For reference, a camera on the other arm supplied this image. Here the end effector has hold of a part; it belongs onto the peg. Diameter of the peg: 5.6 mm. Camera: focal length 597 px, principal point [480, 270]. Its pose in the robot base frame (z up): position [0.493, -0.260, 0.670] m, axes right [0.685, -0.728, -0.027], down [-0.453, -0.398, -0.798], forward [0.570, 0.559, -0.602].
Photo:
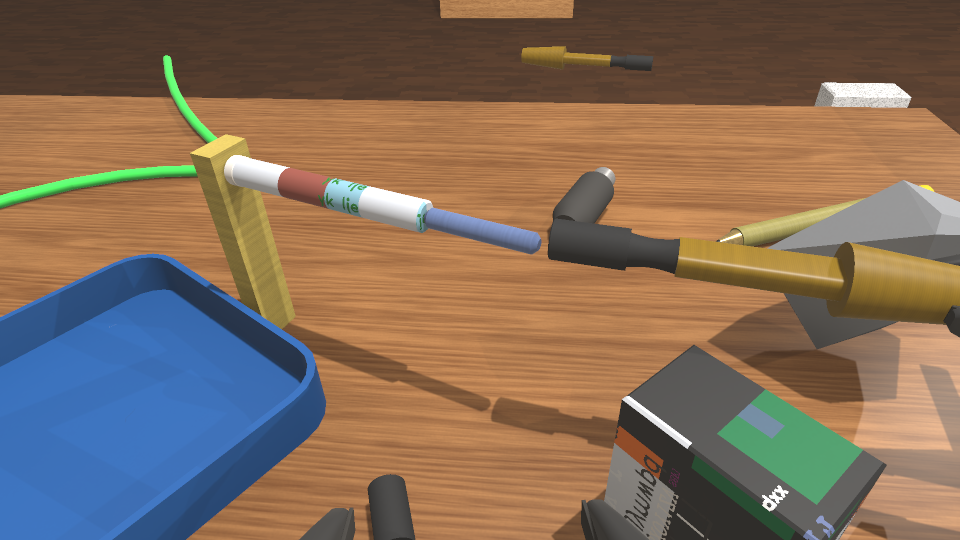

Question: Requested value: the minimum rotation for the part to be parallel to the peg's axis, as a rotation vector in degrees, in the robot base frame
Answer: [0, 0, -9]
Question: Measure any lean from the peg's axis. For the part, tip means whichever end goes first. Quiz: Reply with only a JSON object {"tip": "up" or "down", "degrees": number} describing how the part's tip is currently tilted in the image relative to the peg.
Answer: {"tip": "down", "degrees": 5.5}
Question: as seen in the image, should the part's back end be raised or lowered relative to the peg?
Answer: it should be lowered.
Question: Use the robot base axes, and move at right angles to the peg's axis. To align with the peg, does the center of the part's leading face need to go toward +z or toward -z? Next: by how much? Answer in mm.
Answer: -z, 3 mm
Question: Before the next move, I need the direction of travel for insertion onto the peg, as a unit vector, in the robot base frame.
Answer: [-0.30, 0.96, 0.00]
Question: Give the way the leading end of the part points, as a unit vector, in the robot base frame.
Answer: [-0.45, 0.89, 0.00]
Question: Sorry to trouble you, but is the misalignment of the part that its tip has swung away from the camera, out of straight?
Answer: No
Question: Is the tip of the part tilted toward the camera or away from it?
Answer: toward
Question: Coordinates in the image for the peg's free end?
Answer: [539, 244]
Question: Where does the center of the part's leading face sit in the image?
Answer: [551, 238]
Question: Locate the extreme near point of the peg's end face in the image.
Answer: [537, 244]
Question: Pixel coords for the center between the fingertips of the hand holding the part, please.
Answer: [938, 293]
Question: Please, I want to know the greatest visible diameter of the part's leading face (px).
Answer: 41 px
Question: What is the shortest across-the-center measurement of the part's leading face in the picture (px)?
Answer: 6 px
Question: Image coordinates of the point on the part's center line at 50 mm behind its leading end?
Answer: [774, 270]
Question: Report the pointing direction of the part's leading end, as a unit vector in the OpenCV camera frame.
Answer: [-0.96, -0.15, 0.24]
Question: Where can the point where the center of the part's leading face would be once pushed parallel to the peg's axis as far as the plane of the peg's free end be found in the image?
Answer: [539, 236]
